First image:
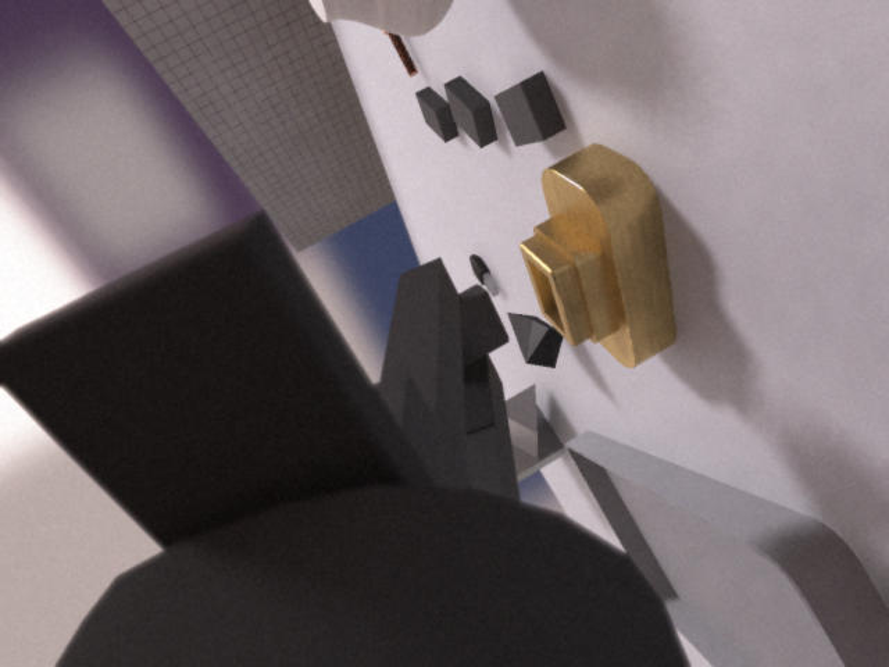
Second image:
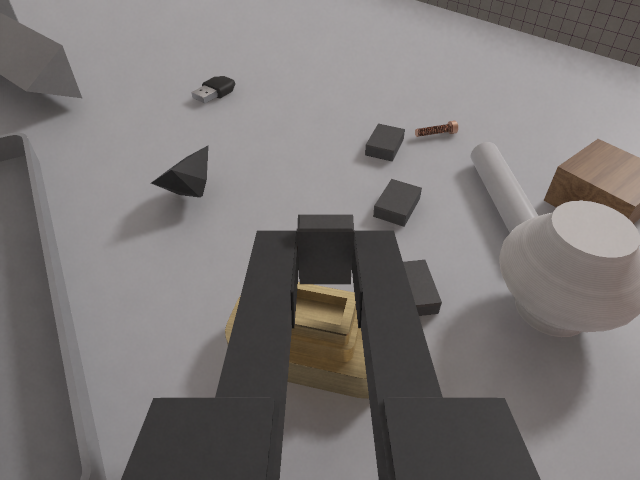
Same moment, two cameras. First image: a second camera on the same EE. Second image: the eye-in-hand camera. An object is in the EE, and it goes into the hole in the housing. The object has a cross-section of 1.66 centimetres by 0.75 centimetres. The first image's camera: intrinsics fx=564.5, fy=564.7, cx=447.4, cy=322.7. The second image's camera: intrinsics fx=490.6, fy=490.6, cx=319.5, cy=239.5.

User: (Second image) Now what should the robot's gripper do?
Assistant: Roll the object 14° clockwise, as seen from its back end. Move the object 3.5 mm left. Then guide it straight in.
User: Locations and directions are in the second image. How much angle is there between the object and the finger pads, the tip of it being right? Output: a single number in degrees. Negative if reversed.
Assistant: 0
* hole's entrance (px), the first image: [546, 296]
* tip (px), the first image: [495, 311]
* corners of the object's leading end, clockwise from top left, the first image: [480, 285], [488, 291], [509, 337], [501, 330]
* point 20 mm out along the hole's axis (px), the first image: [483, 331]
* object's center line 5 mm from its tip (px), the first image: [479, 320]
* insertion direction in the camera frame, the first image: [0.87, -0.49, 0.07]
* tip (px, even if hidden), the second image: [325, 277]
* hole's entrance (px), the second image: [314, 305]
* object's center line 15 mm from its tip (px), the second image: [325, 245]
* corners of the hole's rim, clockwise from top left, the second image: [290, 287], [347, 298], [340, 325], [281, 313]
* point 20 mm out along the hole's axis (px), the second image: [314, 267]
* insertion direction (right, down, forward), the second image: [0.00, 0.71, 0.71]
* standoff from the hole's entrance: 14.8 mm
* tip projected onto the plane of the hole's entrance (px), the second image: [324, 304]
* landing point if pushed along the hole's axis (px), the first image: [541, 285]
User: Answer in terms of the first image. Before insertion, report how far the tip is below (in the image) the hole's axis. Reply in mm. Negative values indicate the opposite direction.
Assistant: -3.3
